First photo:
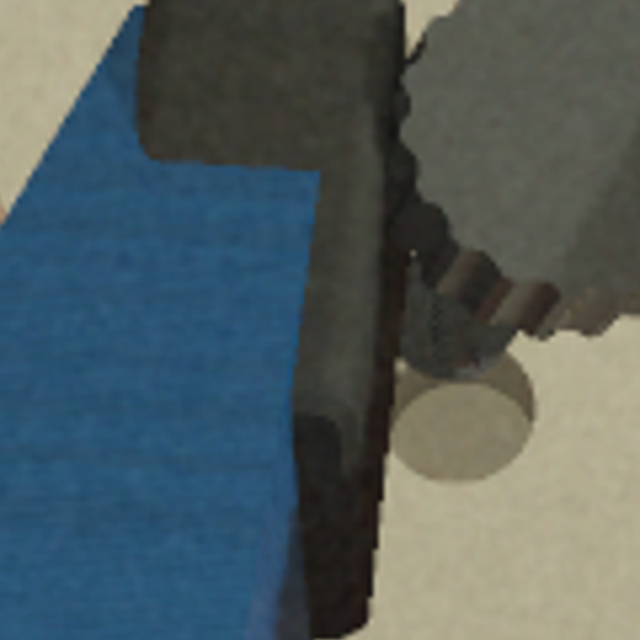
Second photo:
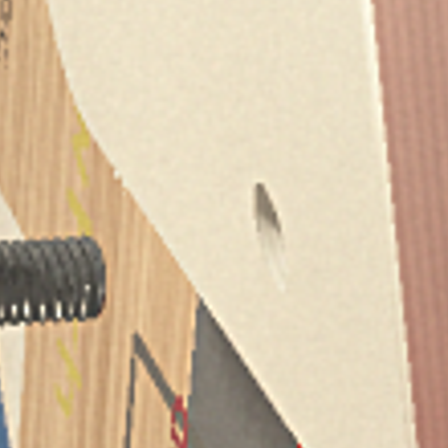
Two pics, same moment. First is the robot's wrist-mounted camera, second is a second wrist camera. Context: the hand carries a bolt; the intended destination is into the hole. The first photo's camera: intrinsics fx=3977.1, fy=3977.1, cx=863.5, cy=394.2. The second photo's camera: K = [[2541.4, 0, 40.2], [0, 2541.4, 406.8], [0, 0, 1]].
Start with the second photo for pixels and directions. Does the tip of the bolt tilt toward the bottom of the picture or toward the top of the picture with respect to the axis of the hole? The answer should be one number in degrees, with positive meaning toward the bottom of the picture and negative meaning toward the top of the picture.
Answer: +8.6

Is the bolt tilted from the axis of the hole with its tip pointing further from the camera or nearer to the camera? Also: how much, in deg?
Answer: 11.3 degrees further

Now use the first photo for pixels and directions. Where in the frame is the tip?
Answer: [446, 322]

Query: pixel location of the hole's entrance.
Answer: [457, 409]

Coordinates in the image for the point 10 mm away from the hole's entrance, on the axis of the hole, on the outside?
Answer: [447, 327]

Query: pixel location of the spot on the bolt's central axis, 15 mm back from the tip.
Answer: [535, 188]

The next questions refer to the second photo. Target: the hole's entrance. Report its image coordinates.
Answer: [270, 237]

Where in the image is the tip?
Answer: [93, 277]

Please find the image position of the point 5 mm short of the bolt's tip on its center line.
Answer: [9, 283]

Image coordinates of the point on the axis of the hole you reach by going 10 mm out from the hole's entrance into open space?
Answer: [101, 276]

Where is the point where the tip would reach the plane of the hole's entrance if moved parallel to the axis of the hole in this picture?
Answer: [270, 237]

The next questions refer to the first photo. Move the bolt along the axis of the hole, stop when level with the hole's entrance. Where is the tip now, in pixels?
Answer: [456, 407]

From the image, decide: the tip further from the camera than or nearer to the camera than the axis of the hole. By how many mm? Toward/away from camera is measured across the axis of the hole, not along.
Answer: 0.1 mm further
